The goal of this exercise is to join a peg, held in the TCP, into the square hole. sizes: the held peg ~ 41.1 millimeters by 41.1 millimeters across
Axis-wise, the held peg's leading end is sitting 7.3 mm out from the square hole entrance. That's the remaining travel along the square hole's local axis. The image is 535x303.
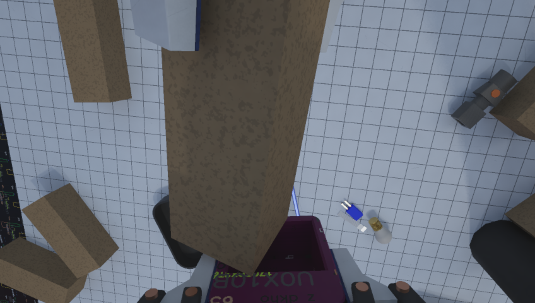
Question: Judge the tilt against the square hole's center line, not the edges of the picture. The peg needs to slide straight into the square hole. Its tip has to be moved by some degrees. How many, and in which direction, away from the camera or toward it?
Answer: 13 degrees, toward the camera.
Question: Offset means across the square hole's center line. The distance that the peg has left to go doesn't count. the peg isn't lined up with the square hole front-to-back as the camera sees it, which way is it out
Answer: back, away from the camera
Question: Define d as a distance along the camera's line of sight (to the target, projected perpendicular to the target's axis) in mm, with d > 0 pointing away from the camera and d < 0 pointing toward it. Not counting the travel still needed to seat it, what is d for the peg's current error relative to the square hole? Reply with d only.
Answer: 3.8
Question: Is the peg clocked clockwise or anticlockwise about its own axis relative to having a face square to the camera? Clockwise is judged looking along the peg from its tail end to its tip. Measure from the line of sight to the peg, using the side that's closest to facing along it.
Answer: clockwise
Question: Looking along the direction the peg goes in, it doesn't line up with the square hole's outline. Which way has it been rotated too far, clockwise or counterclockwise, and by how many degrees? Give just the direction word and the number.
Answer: clockwise 24
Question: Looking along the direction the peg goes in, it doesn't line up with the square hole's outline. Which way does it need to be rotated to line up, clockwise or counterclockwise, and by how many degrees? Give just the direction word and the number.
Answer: counterclockwise 24
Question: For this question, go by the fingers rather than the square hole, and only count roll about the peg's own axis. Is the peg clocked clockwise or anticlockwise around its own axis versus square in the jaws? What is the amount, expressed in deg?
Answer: anticlockwise, 22°
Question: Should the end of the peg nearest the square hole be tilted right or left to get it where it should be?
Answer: right
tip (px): (233, 227)
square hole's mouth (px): (275, 241)
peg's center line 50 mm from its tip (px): (241, 135)
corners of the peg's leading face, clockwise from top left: (171, 237), (220, 192), (287, 218), (251, 276)
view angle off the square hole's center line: 56°
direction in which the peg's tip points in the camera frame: [-0.12, 0.88, 0.47]
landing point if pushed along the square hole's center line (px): (234, 240)
